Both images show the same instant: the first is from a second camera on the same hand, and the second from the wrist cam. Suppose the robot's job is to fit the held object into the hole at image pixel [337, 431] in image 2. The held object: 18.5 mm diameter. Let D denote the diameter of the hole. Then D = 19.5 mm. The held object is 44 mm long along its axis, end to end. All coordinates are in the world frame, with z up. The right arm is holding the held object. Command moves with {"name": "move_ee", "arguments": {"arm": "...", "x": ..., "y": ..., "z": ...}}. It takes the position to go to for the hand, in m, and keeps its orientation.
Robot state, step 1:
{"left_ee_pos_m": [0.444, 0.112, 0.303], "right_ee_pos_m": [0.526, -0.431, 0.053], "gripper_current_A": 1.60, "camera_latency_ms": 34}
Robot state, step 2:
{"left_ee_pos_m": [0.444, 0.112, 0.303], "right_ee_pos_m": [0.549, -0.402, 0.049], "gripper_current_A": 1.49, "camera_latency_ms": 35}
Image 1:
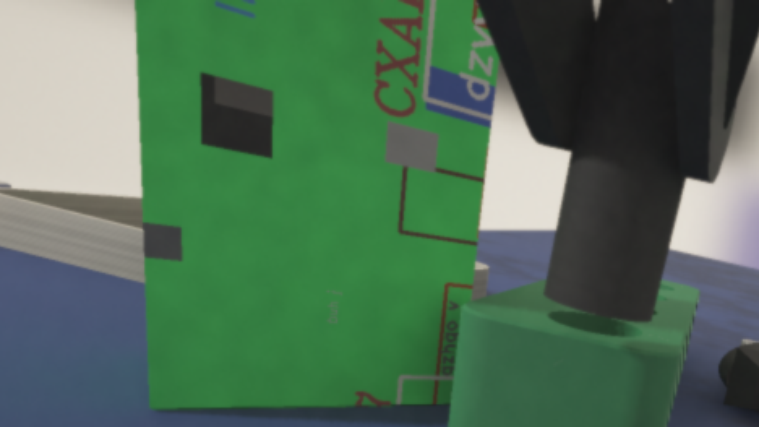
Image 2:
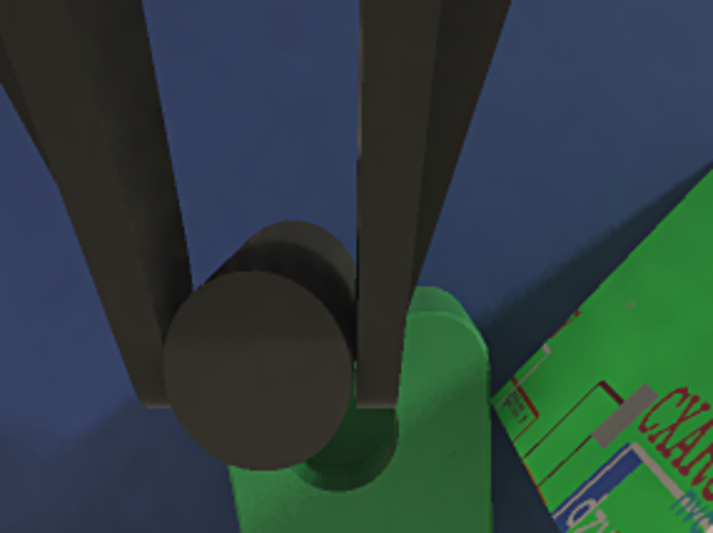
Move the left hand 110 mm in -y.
{"name": "move_ee", "arguments": {"arm": "left", "x": 0.444, "y": 0.002, "z": 0.303}}
